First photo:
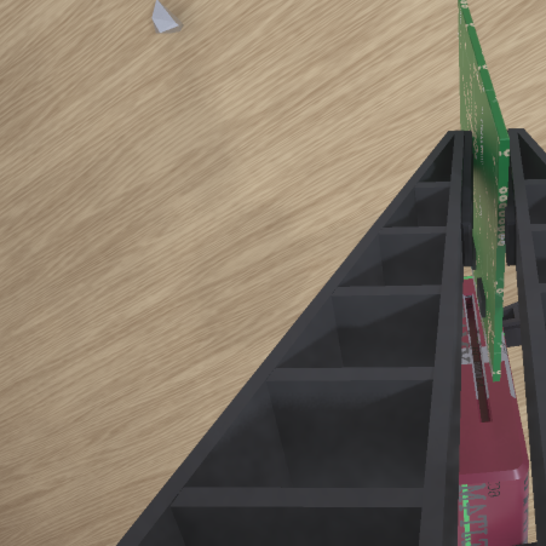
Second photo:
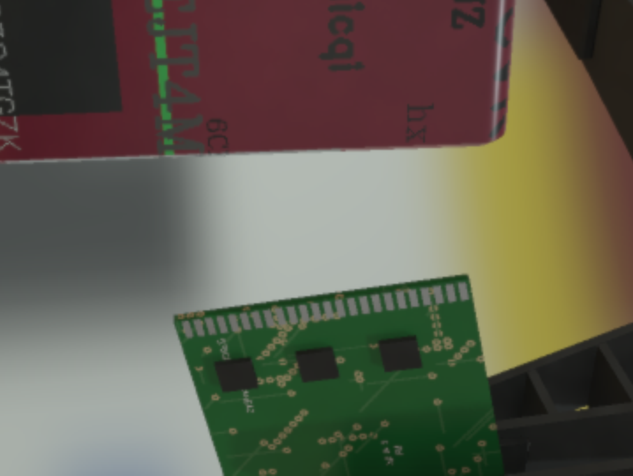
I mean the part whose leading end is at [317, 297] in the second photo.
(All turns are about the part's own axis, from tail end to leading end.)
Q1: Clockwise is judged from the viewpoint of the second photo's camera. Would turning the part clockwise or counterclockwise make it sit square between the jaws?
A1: Counterclockwise
